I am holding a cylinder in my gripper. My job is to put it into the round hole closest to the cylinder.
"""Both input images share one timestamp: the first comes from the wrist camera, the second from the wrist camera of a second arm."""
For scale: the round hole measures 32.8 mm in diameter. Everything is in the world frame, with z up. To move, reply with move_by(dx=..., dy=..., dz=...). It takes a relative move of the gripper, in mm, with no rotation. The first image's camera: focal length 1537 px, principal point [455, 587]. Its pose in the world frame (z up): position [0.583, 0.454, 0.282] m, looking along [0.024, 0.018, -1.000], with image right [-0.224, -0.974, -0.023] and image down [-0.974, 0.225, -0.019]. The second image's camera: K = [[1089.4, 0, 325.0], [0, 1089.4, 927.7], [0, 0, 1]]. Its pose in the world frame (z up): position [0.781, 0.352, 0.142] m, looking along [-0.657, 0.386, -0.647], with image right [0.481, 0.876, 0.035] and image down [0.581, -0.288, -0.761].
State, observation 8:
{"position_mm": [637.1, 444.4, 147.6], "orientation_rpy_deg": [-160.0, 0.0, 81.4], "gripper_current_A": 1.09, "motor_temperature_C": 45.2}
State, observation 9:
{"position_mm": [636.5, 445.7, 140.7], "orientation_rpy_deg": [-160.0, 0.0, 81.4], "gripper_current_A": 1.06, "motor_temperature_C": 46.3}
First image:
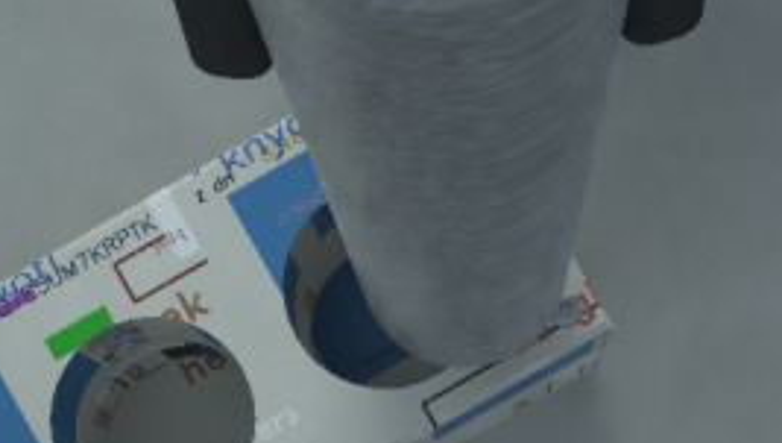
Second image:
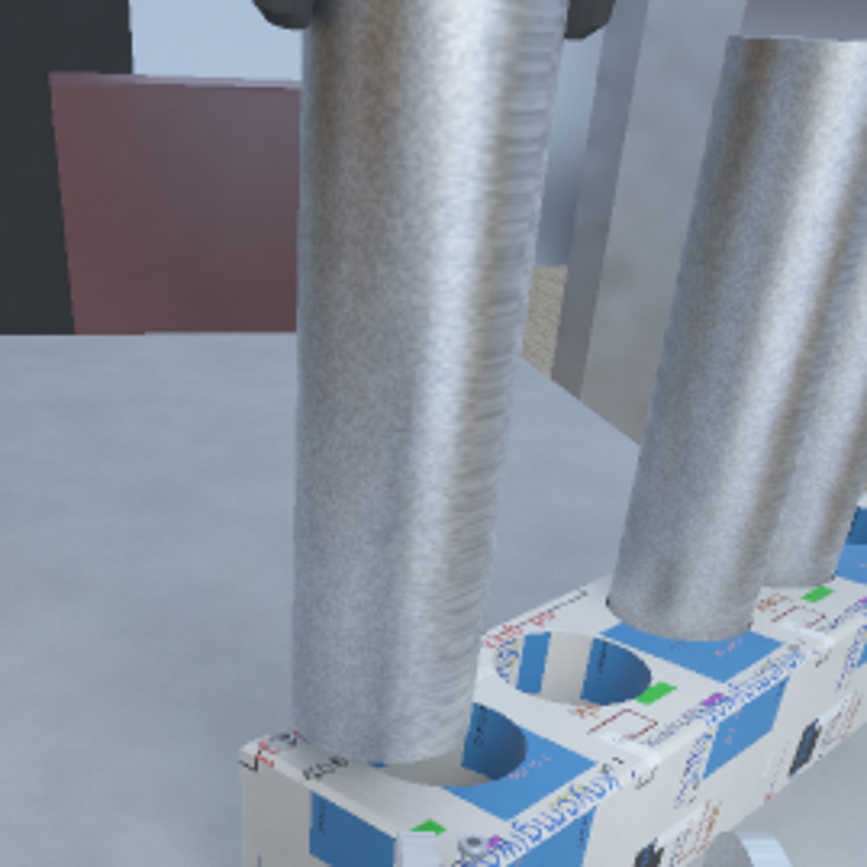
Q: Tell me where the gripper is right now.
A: [636.5, 445.7, 140.7]
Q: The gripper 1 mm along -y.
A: move_by(dx=0.0, dy=-1.0, dz=0.0)
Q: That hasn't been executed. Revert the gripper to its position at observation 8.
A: move_by(dx=0.6, dy=-1.3, dz=6.9)
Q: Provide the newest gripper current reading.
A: 1.06 A
